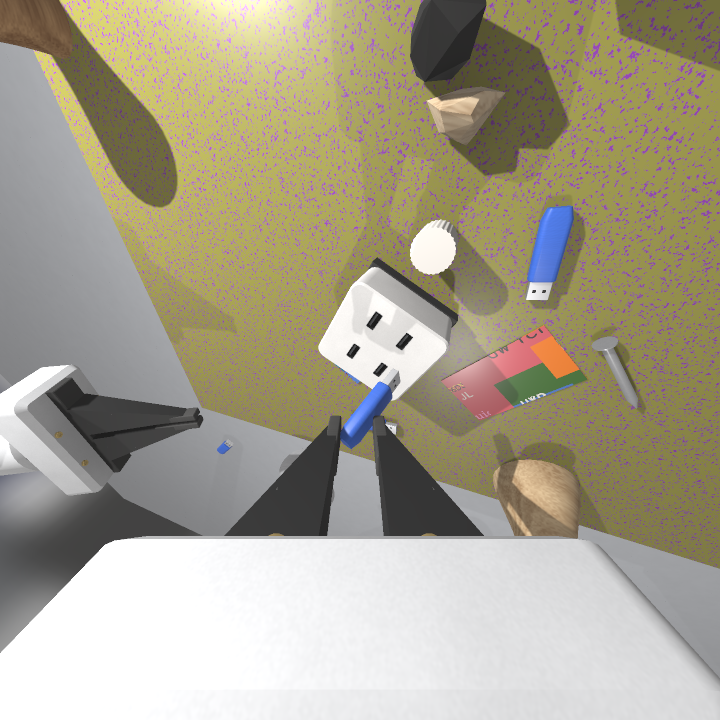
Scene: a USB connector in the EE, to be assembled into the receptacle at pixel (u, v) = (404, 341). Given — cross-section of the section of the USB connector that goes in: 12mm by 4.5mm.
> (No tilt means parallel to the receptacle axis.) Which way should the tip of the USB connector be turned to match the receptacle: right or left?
Left
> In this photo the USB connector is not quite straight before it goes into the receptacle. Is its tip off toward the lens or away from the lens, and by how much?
Toward the lens, 25°
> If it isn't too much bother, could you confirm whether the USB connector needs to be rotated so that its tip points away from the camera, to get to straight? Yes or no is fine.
Yes
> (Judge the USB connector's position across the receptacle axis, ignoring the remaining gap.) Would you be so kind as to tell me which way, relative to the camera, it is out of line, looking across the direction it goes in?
Away from the camera
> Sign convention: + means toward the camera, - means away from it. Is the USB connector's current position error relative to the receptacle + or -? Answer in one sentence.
The error is -.
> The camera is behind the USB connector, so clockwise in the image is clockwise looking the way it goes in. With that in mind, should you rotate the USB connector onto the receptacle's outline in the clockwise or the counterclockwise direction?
Rotate it in the clockwise direction.
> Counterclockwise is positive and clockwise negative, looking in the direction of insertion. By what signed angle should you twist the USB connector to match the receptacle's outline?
-32°
